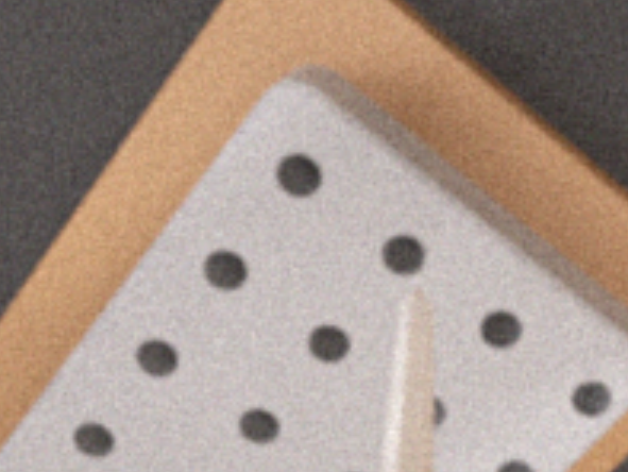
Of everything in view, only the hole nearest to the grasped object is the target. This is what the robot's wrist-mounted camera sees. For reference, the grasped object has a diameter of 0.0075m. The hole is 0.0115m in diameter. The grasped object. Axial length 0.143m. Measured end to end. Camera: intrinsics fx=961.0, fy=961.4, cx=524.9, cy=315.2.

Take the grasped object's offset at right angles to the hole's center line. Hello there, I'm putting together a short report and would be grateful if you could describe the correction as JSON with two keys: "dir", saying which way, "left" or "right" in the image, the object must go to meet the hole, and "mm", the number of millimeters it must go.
{"dir": "left", "mm": 5.6}
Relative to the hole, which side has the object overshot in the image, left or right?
Right
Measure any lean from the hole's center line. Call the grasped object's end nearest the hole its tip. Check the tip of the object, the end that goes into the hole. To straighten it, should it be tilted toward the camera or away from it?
Toward the camera
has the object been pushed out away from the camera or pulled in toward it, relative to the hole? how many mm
pushed out away from the camera, 1.8 mm
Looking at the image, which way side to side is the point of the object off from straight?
Left
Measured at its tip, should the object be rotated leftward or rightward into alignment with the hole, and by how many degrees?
Rightward, 2°
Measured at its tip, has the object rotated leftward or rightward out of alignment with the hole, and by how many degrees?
Leftward, 2°
